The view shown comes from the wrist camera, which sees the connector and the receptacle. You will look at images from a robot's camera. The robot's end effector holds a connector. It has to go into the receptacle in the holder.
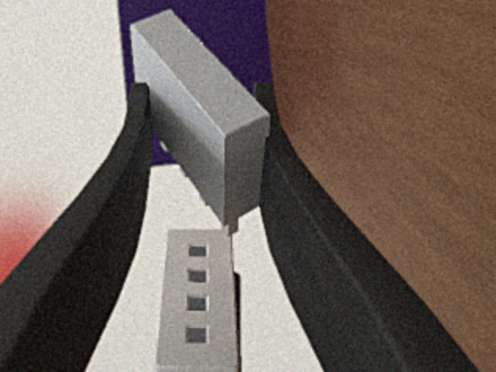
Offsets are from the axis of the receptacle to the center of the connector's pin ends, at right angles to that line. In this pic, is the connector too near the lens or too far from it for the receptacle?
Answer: Too far

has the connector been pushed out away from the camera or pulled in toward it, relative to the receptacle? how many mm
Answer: pushed out away from the camera, 3 mm

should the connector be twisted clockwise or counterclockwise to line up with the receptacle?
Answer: clockwise

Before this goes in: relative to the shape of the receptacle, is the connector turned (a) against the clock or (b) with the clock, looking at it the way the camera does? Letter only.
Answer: a

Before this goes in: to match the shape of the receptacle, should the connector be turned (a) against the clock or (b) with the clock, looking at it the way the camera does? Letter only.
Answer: b

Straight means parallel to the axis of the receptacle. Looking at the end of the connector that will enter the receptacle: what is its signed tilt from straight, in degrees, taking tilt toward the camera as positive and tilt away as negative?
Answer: -20°

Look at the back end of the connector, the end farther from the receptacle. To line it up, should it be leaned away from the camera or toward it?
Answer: Away

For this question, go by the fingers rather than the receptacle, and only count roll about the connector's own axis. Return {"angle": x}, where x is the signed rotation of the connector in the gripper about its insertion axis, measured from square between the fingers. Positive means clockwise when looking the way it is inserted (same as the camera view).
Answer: {"angle": -32}
